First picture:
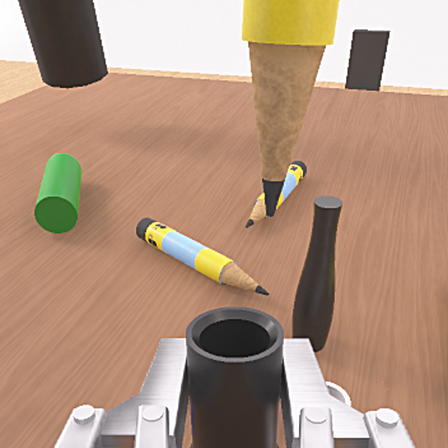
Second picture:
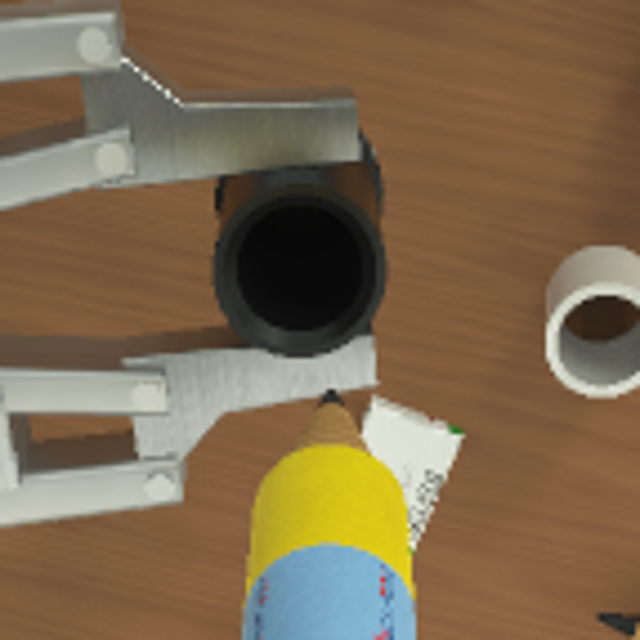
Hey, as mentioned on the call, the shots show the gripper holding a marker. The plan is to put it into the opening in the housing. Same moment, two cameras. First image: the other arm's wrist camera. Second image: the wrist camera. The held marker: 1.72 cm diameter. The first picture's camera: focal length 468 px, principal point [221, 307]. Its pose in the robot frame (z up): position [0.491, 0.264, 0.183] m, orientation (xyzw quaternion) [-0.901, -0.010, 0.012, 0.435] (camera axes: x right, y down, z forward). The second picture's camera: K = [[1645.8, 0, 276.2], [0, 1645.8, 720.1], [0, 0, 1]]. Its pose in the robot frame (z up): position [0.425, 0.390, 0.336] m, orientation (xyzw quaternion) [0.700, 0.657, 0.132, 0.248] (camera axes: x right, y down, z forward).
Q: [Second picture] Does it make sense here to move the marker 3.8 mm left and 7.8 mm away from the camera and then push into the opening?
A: No. That move goes the wrong way. Swing the marker's back end 3 degrees towards the camera, pivoting on its leading end. Move the marker 3.8 mm left and 7.8 mm towards the camera. Then push it straight in.
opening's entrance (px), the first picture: [234, 331]
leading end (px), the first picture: [270, 215]
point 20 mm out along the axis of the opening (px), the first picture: [234, 260]
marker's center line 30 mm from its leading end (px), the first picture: [284, 67]
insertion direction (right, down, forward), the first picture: [0.01, 0.86, 0.51]
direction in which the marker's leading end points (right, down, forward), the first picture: [-0.04, 0.84, 0.54]
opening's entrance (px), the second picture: [299, 273]
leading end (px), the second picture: [331, 395]
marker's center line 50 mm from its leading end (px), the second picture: [329, 582]
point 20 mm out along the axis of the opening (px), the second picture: [299, 315]
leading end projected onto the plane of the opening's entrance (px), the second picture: [327, 325]
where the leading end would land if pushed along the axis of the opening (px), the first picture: [265, 324]
